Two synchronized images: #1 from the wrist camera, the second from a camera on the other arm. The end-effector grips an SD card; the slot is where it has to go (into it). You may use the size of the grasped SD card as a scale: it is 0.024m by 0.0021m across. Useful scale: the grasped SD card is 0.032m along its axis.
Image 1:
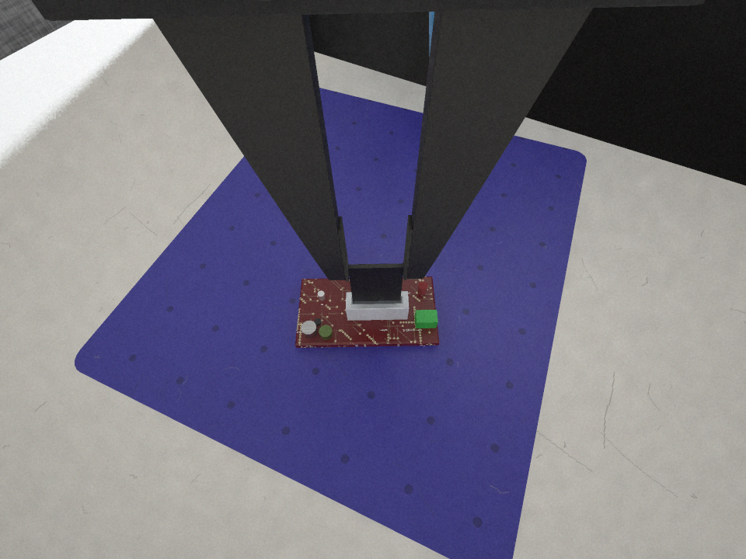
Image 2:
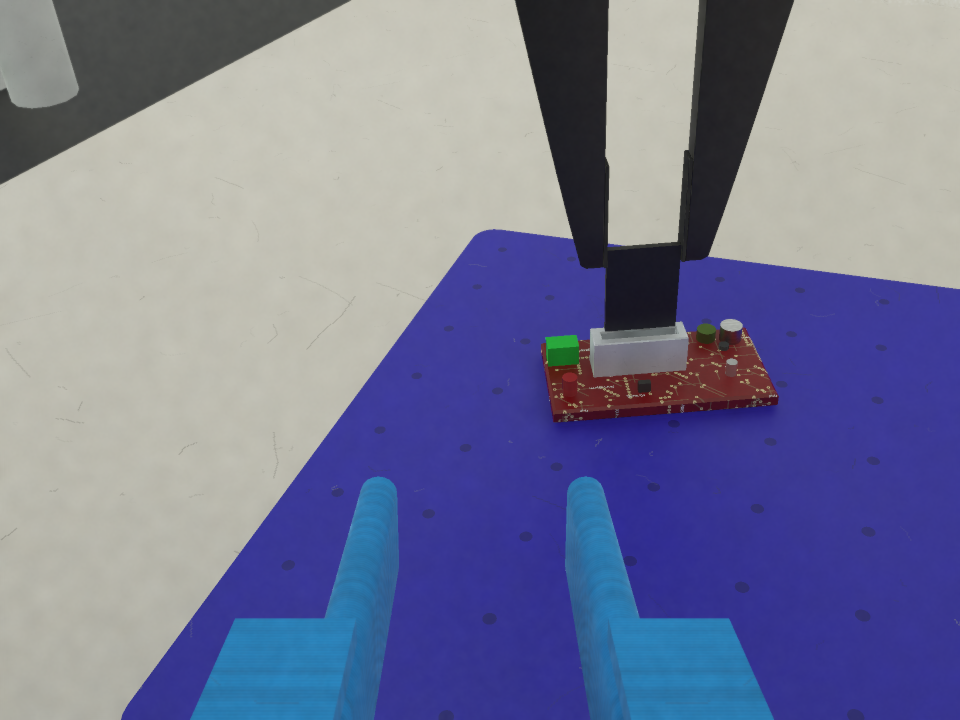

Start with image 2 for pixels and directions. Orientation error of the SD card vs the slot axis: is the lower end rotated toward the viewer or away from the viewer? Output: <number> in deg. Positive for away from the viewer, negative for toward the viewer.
0
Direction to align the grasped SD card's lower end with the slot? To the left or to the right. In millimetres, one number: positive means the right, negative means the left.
0
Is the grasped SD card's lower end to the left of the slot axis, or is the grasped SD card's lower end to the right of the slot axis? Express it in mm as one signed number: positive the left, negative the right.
0
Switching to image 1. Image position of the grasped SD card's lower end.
(376, 299)
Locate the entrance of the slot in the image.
(377, 299)
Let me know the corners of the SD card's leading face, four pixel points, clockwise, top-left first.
(352, 297), (400, 297), (400, 300), (352, 301)
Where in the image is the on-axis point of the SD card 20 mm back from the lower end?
(376, 279)
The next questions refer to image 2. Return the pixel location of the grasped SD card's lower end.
(639, 327)
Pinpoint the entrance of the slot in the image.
(638, 332)
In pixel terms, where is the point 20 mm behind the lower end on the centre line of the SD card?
(642, 277)
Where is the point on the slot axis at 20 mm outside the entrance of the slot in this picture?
(641, 283)
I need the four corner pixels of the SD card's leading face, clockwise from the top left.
(604, 328), (674, 323), (675, 326), (605, 332)
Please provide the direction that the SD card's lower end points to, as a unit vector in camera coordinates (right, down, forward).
[0.06, 0.80, 0.60]
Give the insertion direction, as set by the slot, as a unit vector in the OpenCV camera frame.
[0.06, 0.80, 0.60]
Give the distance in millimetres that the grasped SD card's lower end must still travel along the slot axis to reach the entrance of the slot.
2 mm
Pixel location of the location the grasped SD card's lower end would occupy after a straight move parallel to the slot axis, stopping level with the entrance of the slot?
(639, 331)
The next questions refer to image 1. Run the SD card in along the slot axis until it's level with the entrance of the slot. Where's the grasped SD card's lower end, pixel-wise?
(376, 300)
